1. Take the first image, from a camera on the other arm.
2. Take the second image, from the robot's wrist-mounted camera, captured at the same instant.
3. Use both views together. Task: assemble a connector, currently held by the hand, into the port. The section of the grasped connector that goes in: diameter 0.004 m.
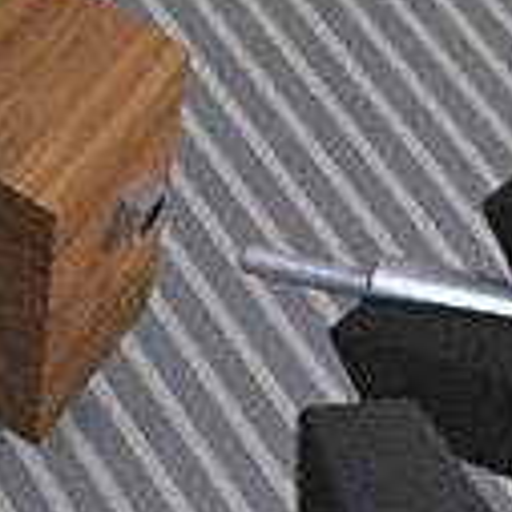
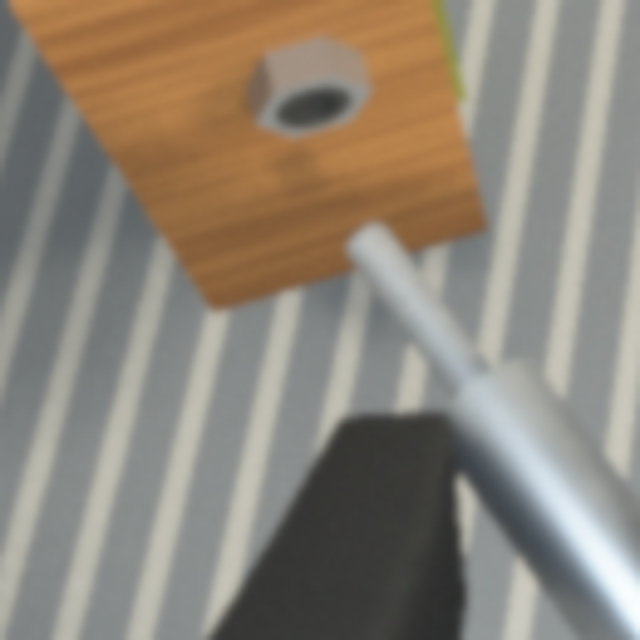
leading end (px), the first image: (240, 256)
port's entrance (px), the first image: (152, 216)
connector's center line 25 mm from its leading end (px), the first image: (420, 298)
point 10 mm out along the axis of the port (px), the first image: (214, 253)
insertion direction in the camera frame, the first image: [-0.81, -0.48, 0.33]
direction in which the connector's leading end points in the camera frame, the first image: [-0.96, -0.22, 0.18]
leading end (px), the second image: (362, 235)
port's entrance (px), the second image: (313, 107)
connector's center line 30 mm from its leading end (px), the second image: (573, 520)
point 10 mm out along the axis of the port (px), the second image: (340, 208)
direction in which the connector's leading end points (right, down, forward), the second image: [-0.58, -0.69, 0.43]
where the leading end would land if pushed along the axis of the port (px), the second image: (325, 99)
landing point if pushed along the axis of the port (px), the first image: (157, 207)
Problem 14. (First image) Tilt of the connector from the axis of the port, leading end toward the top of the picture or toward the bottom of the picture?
down
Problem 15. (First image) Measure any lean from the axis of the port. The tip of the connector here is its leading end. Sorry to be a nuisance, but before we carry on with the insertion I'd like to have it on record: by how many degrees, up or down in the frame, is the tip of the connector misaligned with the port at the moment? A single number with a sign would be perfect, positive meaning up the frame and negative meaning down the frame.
-17°
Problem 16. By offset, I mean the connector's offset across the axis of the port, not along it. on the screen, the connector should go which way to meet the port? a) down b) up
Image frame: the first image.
a
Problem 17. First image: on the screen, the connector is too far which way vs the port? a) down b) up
b
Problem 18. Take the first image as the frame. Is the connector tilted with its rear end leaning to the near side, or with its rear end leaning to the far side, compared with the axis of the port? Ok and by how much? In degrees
far side, 8 deg
